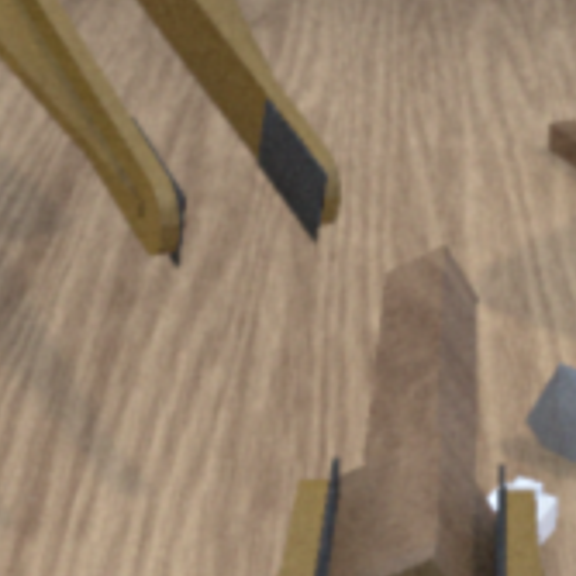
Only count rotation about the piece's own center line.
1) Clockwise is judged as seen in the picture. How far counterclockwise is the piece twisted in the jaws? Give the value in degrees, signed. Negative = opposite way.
+30.6
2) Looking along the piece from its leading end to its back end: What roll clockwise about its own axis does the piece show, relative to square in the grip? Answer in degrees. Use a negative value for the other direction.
+30.6
